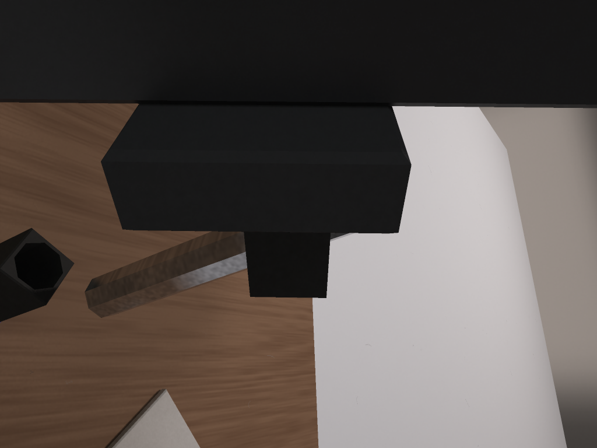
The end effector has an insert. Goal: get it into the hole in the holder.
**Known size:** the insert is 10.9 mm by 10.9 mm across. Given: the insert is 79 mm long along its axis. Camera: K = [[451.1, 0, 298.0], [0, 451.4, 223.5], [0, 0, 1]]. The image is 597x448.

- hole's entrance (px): (39, 265)
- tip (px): (103, 297)
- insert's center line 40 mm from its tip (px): (216, 255)
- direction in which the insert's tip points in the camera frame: [-0.86, 0.32, 0.41]
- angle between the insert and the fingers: 60°
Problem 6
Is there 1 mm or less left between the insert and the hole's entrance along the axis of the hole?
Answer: no
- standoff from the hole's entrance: 0.0082 m
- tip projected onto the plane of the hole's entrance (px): (84, 303)
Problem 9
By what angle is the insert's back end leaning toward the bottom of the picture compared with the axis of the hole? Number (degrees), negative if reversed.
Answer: -1
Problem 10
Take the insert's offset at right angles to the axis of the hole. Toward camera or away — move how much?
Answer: 7.9 mm toward the camera.
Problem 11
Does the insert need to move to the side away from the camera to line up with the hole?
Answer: No
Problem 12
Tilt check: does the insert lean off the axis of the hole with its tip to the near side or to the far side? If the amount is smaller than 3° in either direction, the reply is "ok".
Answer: ok
